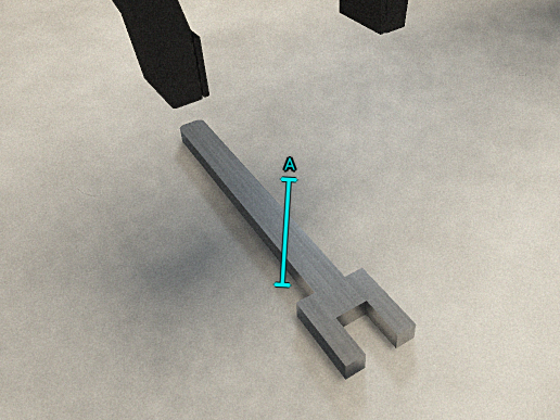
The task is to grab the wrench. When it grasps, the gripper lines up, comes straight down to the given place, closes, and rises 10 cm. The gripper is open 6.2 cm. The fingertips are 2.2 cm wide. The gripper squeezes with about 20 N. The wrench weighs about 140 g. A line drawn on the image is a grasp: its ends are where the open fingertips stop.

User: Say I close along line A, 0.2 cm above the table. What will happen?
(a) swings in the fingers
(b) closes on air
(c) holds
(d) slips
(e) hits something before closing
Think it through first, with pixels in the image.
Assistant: Open fingertips: (282, 284) and (288, 179)
Way in: a finger hits the wrench at (303, 279).
Answer: e
